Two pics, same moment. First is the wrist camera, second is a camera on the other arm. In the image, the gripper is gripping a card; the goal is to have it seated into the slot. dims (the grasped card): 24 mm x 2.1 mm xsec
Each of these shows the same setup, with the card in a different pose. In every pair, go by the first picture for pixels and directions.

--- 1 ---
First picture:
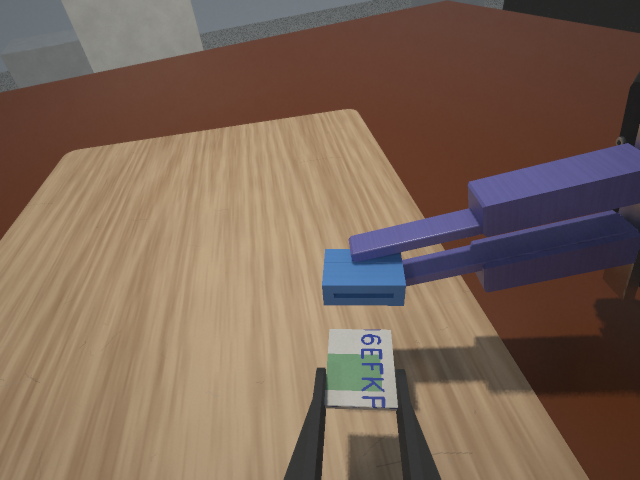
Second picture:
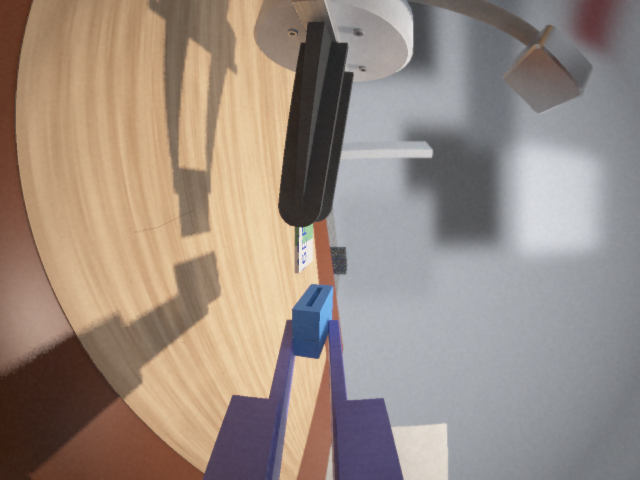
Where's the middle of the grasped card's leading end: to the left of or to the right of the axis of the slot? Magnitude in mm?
left, 2 mm

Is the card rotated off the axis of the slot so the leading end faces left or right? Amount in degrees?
0 degrees

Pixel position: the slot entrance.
[363, 295]

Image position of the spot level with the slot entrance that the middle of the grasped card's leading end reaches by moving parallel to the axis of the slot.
[359, 305]

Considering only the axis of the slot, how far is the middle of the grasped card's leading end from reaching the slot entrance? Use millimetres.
14 mm

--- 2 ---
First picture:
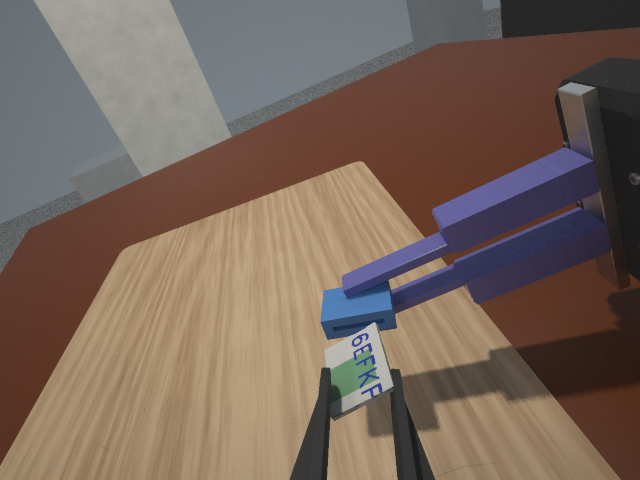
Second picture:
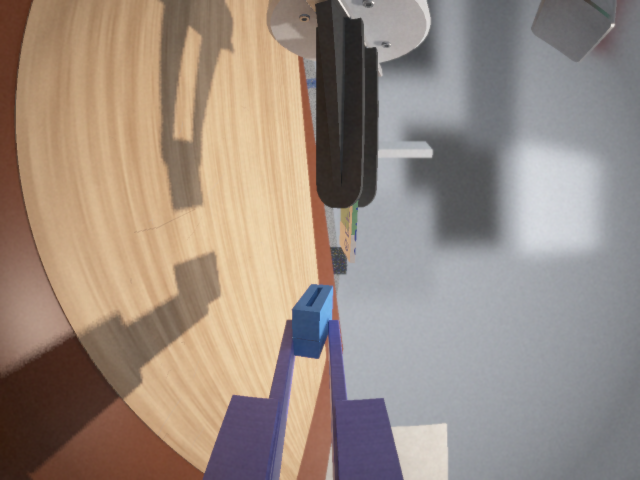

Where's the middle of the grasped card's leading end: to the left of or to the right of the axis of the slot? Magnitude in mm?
left, 3 mm

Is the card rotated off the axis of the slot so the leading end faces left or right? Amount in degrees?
left, 8 degrees

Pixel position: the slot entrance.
[358, 325]

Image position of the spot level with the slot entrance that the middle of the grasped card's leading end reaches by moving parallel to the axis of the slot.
[350, 302]

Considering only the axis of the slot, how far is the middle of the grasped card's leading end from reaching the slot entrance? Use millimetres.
22 mm

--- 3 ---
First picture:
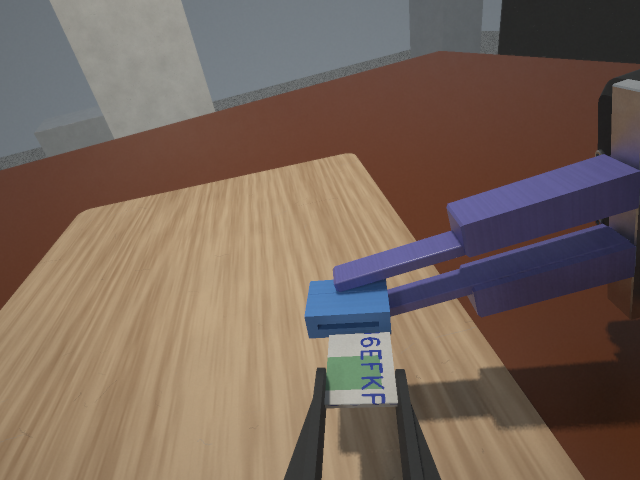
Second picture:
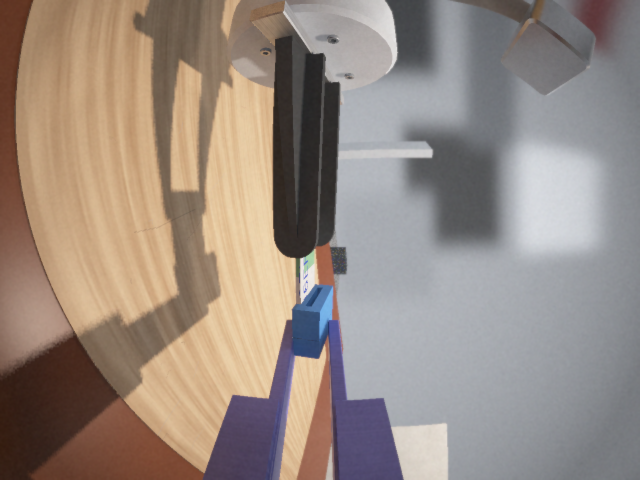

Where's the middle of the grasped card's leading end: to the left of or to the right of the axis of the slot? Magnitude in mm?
right, 5 mm

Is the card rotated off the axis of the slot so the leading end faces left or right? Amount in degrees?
0 degrees

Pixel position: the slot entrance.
[348, 325]

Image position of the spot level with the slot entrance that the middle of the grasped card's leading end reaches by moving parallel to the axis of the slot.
[359, 331]

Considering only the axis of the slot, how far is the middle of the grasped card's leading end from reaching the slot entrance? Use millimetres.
2 mm

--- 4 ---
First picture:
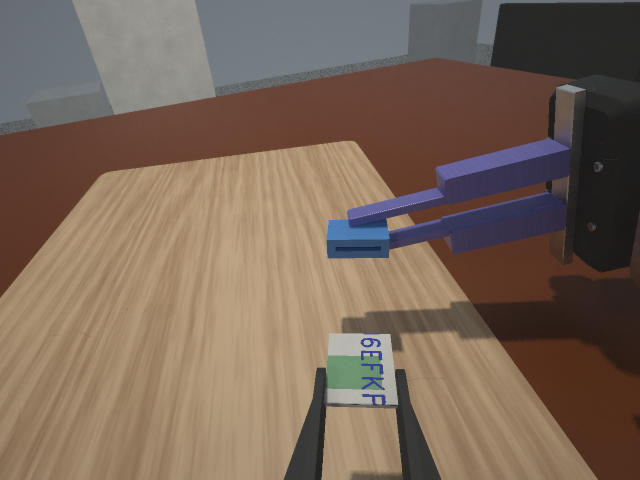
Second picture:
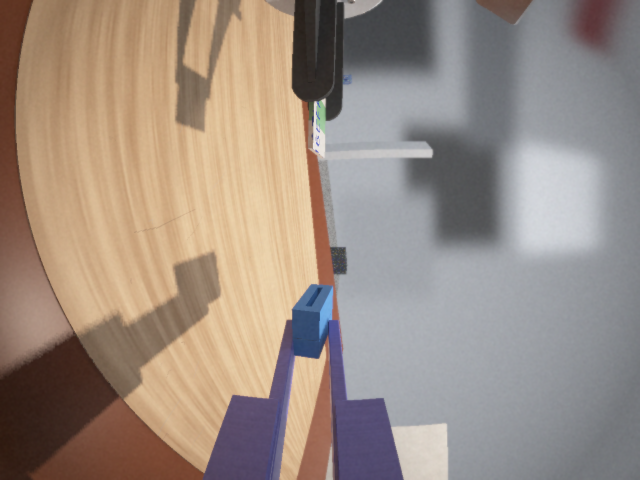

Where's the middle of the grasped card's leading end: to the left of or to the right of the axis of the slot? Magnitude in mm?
0 mm

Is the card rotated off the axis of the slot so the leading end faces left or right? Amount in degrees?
0 degrees

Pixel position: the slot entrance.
[357, 249]

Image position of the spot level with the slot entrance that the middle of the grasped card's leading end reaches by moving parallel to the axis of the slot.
[357, 249]

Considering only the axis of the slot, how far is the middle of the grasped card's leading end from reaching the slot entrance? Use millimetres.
65 mm
